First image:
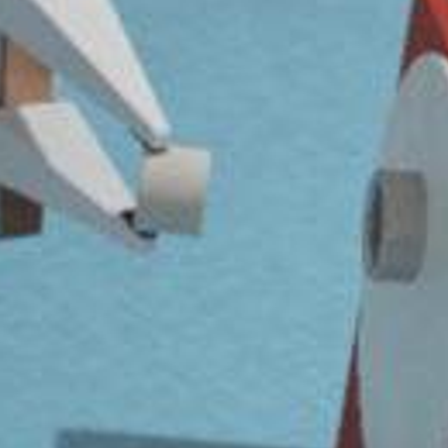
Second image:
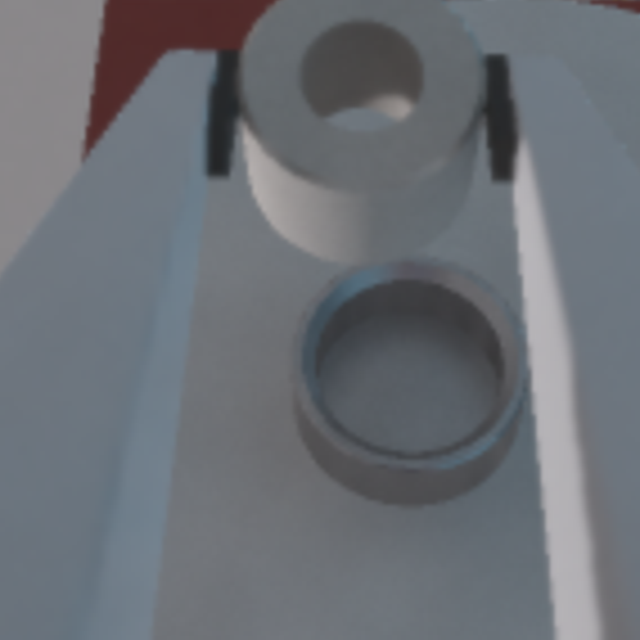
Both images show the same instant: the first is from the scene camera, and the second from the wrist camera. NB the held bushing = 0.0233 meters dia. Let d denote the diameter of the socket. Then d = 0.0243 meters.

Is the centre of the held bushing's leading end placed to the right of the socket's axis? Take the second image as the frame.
no
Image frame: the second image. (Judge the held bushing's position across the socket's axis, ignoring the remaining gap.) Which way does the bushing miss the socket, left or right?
left
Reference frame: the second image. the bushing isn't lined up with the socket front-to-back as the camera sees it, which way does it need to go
back, away from the camera
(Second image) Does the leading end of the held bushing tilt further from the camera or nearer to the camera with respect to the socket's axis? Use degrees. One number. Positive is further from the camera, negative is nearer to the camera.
9
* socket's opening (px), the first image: [372, 225]
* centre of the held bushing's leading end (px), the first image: [205, 194]
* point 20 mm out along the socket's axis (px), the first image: [300, 222]
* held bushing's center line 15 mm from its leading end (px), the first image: [150, 188]
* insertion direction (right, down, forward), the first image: [1.00, 0.03, 0.08]
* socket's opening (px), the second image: [410, 356]
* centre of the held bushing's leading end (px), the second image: [361, 158]
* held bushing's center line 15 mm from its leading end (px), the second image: [361, 91]
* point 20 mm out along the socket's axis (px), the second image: [415, 279]
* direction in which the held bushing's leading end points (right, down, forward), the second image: [0.02, 0.48, 0.88]
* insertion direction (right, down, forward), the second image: [0.01, 0.60, 0.80]
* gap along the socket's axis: 47 mm
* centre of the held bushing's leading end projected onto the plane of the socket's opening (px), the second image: [357, 362]
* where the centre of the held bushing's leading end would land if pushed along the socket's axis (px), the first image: [376, 202]
